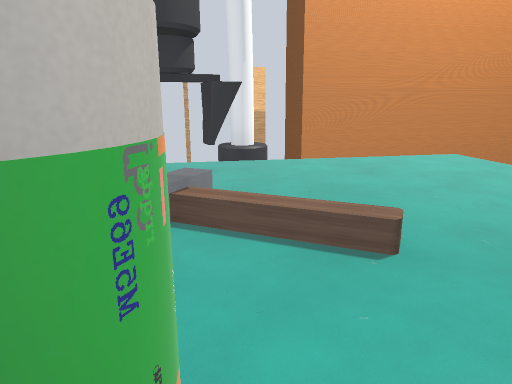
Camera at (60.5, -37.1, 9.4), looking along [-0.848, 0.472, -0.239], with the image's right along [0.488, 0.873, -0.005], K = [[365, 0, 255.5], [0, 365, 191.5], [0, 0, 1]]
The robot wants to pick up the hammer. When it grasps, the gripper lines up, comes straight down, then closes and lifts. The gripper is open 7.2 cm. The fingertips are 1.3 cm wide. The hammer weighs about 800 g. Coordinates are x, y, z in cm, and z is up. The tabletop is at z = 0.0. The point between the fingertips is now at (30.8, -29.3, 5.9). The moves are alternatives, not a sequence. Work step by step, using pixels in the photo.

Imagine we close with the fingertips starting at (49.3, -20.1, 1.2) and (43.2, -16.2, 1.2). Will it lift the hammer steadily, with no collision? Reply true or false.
Open fingertips: (432, 258) and (392, 217)
Their height above the table: 1.2 cm
Way in: clear.
The fingers overlap it by 1.1 cm from their tips.
They meet a corner or a slope.
That's too steep for friction to hold.
Answer: false

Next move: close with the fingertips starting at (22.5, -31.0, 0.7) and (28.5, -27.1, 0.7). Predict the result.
Open fingertips: (127, 190) and (183, 198)
Their height above the table: 0.7 cm
Way in: a finger hits the hammer at (177, 174).
Answer: A finger hits the hammer on the way in.
